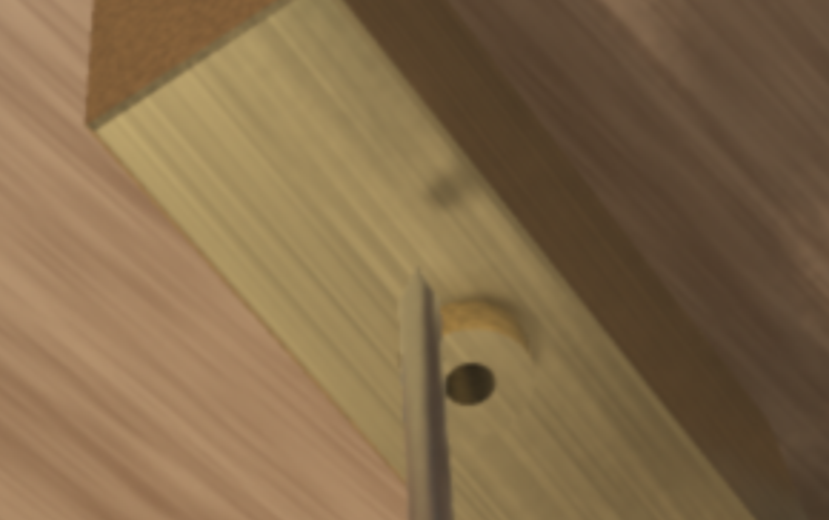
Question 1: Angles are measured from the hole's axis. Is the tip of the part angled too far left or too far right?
Too far right
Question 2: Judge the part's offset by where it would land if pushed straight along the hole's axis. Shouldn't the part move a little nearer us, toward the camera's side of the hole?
No
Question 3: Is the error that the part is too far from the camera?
No
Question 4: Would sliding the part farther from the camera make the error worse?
No
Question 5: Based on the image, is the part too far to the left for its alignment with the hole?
Yes
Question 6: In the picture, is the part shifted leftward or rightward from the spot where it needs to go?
It's shifted leftward.
